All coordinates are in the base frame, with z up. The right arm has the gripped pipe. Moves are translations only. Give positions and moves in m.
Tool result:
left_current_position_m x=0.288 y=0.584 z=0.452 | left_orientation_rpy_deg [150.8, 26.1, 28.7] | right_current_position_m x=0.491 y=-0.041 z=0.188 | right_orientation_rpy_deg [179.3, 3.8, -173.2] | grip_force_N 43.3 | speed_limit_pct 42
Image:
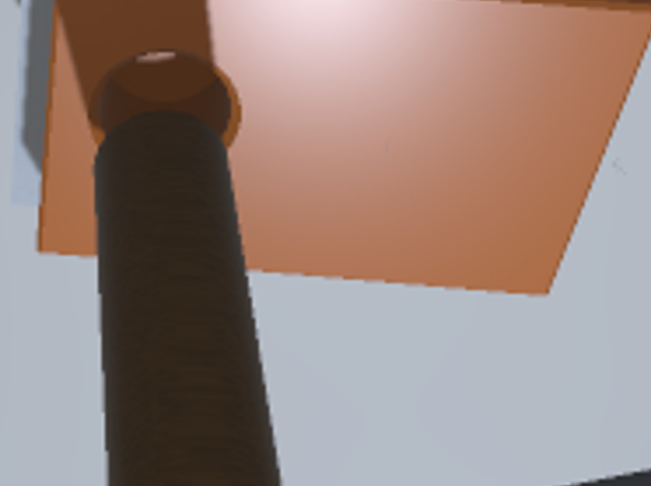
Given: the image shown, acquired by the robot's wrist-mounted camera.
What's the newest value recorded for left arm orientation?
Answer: [150.8, 26.1, 28.7]
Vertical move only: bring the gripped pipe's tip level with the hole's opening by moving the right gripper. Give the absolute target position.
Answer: x=0.491 y=-0.041 z=0.179
